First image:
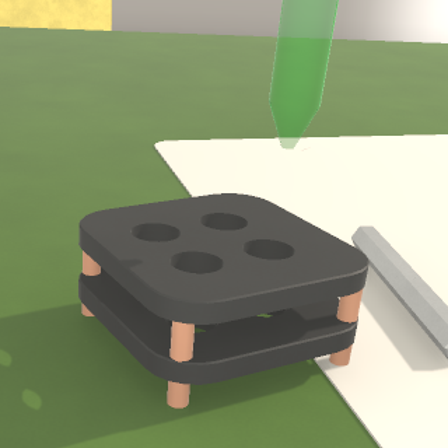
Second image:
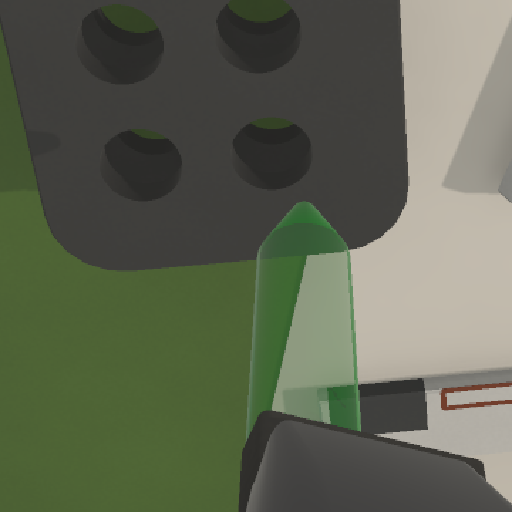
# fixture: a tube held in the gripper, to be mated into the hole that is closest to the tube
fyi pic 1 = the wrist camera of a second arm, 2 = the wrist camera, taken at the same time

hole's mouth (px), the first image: (268, 249)
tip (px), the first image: (287, 147)
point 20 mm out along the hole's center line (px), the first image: (278, 169)
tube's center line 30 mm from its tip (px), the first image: (308, 12)
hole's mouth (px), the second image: (271, 154)
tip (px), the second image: (303, 210)
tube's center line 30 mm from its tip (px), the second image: (303, 375)
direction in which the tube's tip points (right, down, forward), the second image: [-0.03, -0.50, 0.87]
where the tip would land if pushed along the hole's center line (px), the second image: (300, 129)
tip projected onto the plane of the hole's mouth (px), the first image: (275, 240)
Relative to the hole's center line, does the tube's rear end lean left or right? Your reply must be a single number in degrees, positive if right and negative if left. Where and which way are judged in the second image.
-1.2
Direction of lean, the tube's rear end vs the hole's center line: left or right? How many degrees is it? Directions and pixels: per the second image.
left, 1.2°
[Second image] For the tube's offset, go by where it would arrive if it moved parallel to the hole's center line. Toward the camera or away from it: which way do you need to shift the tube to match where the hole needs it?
Away
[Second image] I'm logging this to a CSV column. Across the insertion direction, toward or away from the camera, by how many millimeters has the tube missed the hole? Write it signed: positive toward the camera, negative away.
4.3
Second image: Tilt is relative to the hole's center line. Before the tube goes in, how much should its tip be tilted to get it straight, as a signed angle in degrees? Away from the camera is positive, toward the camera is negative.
+4.5°
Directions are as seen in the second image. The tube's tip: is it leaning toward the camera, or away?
toward
